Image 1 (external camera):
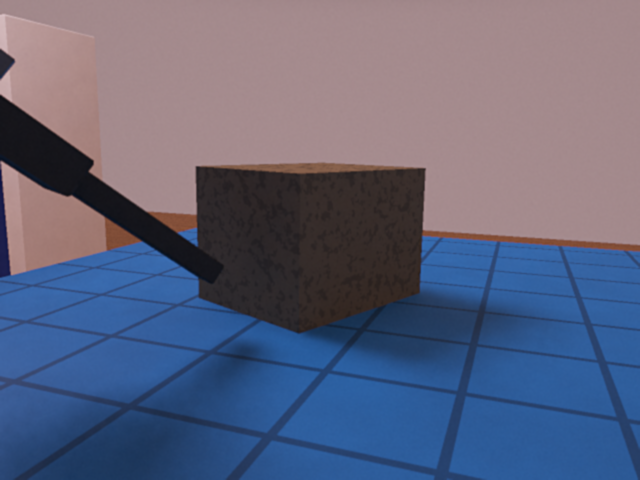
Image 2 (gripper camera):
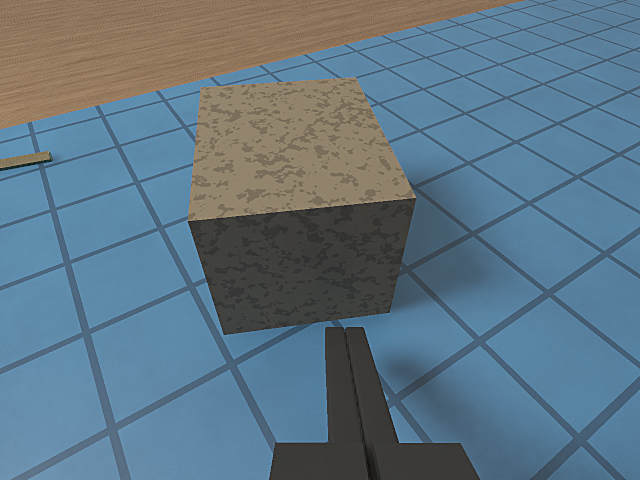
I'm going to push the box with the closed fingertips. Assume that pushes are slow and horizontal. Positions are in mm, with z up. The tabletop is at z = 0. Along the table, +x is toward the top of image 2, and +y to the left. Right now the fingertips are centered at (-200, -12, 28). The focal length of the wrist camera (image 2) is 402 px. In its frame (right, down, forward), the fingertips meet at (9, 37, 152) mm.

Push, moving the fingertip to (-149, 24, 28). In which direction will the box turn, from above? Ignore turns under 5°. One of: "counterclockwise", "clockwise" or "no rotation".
clockwise

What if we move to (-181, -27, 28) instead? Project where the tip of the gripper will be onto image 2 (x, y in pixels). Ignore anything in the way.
(377, 298)

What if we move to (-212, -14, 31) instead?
(350, 365)

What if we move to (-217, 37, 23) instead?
(206, 389)
